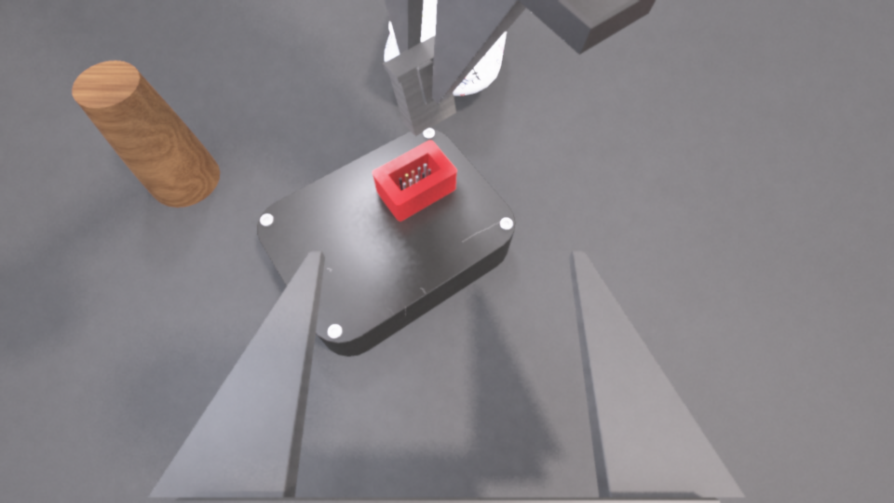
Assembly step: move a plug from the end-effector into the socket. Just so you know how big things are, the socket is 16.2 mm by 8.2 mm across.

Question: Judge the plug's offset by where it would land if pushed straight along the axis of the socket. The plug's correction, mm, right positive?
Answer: -5.7 mm
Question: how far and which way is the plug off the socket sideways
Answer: 5.7 mm right
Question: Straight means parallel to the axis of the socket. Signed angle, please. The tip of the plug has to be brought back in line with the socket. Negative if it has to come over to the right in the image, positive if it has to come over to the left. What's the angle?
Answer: 9°
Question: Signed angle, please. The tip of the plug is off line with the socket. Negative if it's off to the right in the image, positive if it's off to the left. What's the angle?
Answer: -9°
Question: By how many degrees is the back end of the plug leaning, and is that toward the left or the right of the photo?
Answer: 9°, toward the left.
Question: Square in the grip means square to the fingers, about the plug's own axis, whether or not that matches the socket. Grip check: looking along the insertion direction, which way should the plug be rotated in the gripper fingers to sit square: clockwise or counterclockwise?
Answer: Counterclockwise
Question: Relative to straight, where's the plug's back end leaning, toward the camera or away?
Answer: It's leaning away from the camera.
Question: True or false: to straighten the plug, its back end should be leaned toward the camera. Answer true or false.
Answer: true
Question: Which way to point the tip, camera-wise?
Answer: Away from the camera.
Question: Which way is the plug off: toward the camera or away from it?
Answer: Away from the camera, 11.1 mm.
